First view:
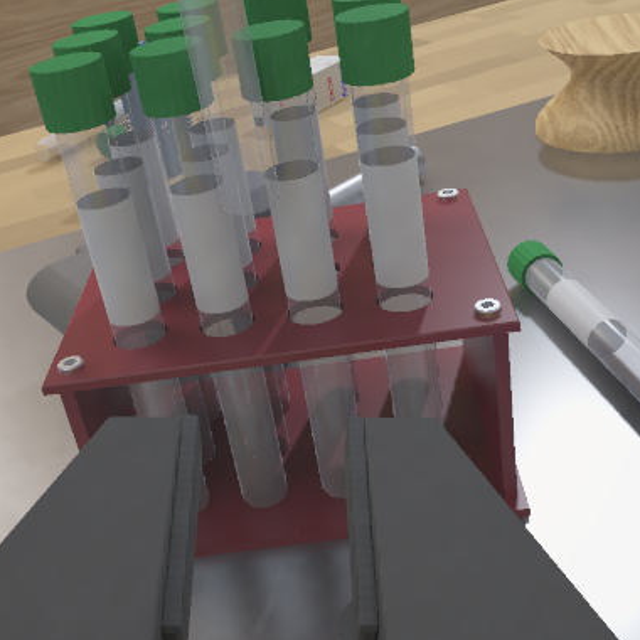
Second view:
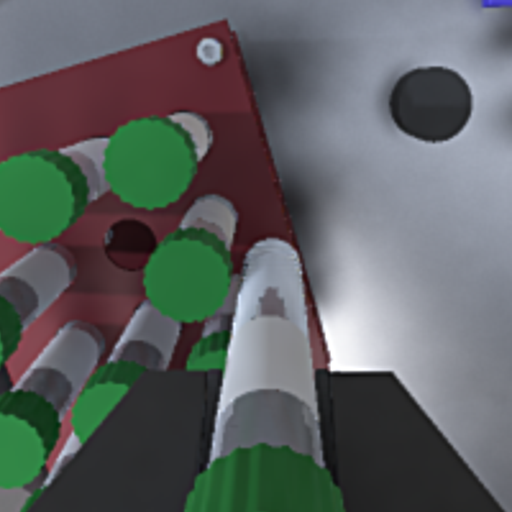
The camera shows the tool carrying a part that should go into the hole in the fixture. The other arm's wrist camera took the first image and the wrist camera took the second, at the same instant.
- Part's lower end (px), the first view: [252, 204]
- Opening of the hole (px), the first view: [314, 271]
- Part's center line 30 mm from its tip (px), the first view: [219, 44]
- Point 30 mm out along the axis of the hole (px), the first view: [293, 147]
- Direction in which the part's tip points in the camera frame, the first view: [0.16, 0.86, 0.49]
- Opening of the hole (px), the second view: [130, 244]
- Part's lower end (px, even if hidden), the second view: [272, 266]
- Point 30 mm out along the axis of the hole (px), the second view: [106, 274]
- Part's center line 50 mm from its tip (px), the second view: [269, 348]
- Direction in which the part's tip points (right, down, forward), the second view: [-0.02, -0.28, 0.96]
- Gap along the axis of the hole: 30.5 mm
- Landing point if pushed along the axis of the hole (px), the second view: [271, 237]
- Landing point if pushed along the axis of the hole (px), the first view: [279, 343]
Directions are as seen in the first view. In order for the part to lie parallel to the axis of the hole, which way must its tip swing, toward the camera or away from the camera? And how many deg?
Away, 1°
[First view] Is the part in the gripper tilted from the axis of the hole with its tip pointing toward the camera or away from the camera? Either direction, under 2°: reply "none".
none
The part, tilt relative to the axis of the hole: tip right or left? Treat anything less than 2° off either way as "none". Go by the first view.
none
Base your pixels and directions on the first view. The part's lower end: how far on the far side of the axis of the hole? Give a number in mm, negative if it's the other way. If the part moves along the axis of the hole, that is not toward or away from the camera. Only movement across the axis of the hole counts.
-30.6
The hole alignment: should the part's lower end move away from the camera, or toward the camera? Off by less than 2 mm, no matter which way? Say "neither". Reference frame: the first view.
Away
